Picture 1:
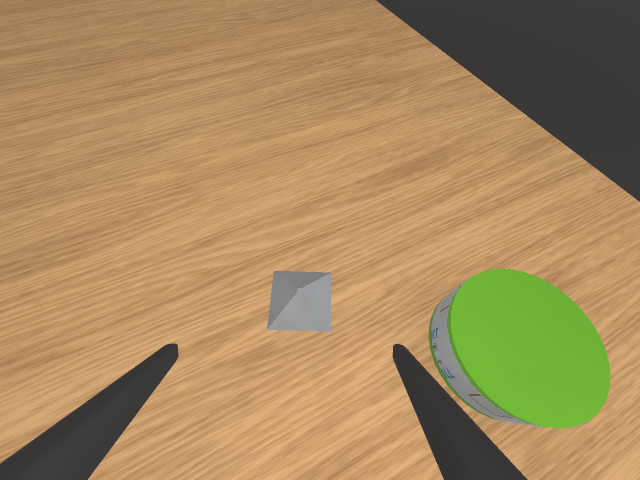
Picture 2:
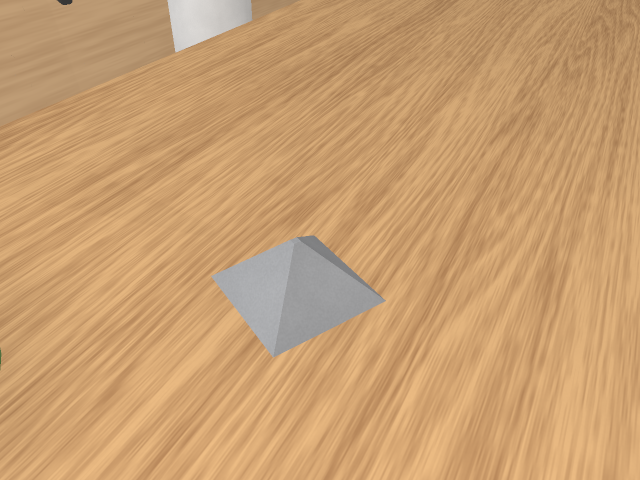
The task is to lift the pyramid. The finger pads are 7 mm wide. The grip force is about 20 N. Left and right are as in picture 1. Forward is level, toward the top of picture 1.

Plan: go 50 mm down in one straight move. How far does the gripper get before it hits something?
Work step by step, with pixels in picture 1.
Path of the gripper's tip: (286, 351) to (294, 364)
Height above the table: 89 mm to 39 mm
Nothing is in the way.
Answer: All the way
